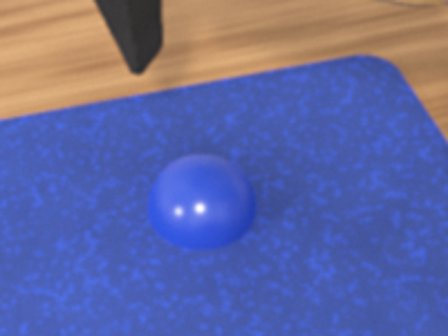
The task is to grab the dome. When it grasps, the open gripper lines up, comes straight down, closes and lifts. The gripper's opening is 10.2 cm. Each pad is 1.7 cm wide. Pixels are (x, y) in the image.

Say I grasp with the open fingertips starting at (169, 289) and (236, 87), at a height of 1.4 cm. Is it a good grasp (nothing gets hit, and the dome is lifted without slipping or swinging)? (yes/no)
no
